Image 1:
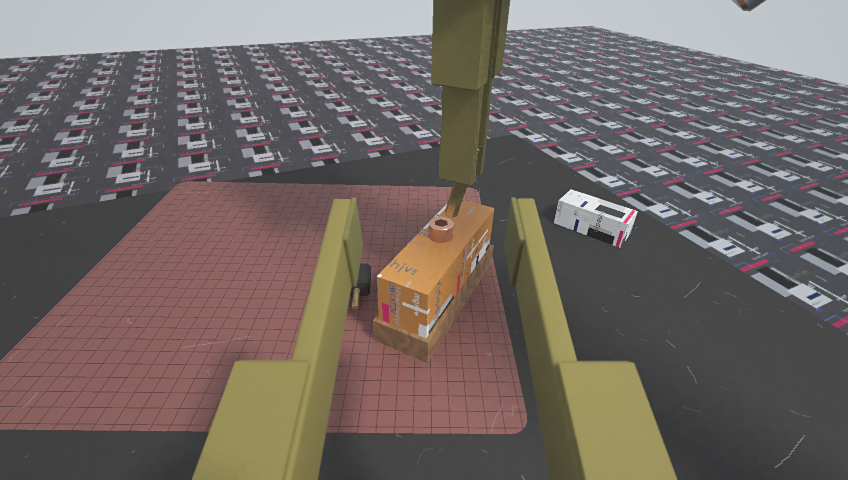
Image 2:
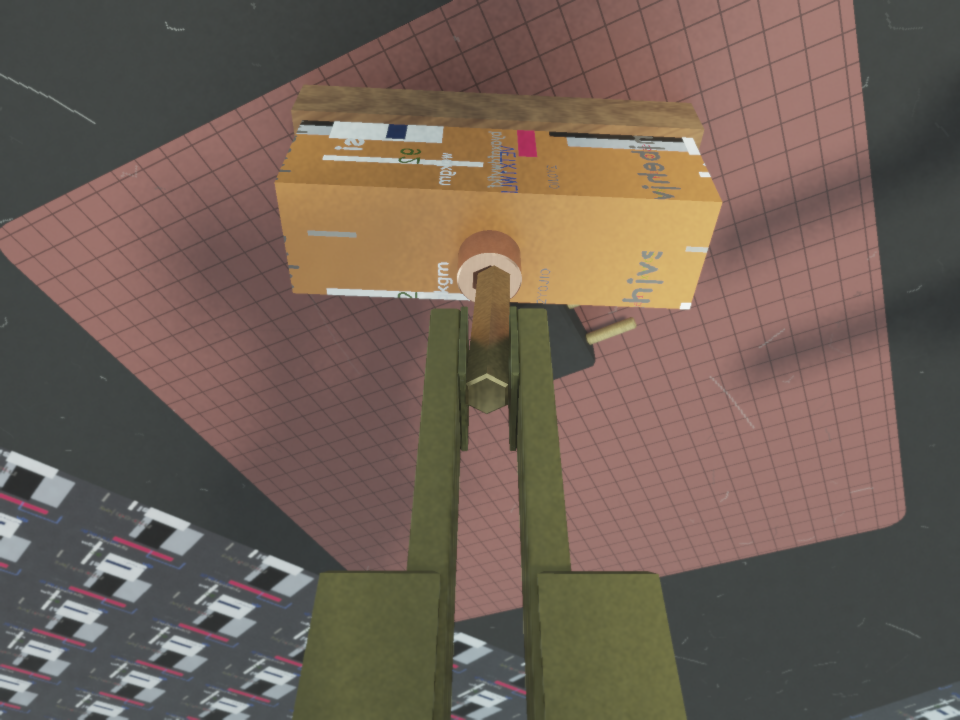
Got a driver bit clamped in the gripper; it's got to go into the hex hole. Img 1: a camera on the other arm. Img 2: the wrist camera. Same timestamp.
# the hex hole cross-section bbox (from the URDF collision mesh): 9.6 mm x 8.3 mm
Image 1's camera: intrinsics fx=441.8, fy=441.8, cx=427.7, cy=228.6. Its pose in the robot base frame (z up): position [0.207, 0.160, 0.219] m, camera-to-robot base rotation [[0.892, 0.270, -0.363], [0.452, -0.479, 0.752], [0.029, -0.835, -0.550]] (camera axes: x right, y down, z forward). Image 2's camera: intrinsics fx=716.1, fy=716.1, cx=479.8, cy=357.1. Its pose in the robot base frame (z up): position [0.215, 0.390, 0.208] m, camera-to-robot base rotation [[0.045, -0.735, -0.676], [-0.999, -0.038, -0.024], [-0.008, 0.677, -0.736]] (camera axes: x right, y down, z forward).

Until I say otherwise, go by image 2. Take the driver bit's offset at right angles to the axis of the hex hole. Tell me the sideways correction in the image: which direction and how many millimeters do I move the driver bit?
Left, 1.1 mm
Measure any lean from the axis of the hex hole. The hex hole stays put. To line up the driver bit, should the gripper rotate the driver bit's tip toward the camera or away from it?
Rotate the tip 12.1° toward the camera.
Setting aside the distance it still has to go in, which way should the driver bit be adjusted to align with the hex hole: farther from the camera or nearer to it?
Farther
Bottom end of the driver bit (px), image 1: [450, 214]
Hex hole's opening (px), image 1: [441, 222]
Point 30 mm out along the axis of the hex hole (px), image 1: [443, 182]
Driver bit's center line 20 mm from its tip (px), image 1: [459, 188]
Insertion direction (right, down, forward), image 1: [-0.03, 0.83, 0.55]
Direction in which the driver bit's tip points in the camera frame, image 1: [-0.23, 0.78, 0.58]
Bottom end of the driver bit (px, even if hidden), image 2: [494, 281]
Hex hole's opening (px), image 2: [489, 280]
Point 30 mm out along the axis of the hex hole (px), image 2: [489, 362]
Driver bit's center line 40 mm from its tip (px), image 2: [488, 370]
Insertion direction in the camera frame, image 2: [0.01, -0.68, 0.74]
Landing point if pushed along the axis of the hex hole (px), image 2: [493, 259]
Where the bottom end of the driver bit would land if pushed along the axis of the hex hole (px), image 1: [449, 226]
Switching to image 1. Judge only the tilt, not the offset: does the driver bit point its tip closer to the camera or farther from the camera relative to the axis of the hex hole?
Farther
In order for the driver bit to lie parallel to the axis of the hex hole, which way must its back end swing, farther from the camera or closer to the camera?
Farther
